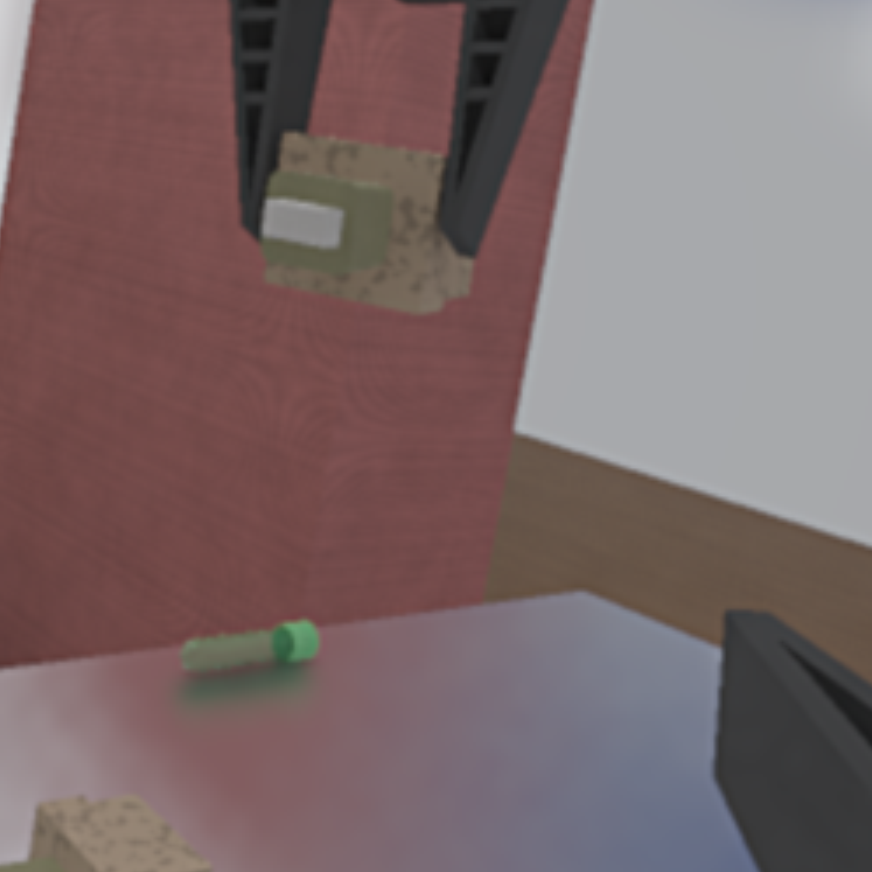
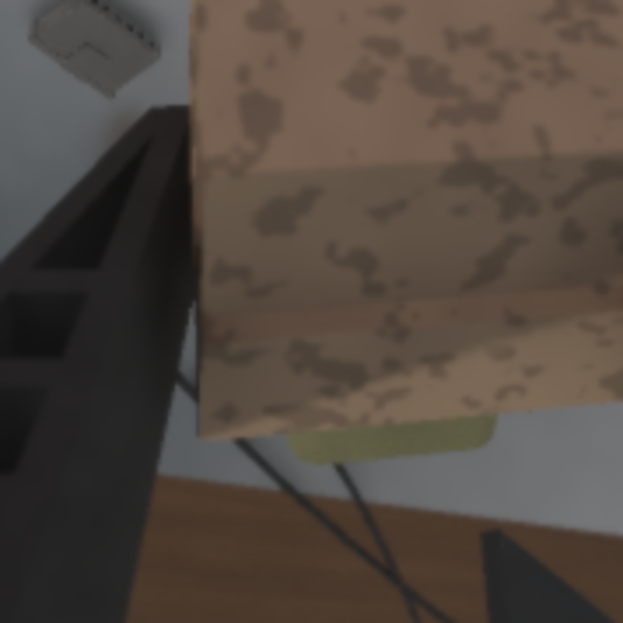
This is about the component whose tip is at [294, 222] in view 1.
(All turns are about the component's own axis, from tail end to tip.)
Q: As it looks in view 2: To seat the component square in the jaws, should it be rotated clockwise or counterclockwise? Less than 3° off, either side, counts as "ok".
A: clockwise

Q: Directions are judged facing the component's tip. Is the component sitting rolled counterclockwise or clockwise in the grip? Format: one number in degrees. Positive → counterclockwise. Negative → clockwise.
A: -8

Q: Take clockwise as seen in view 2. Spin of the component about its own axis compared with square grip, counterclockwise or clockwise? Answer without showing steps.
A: counterclockwise

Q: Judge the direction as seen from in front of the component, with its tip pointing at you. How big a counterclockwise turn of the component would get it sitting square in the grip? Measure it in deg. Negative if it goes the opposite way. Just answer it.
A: 8
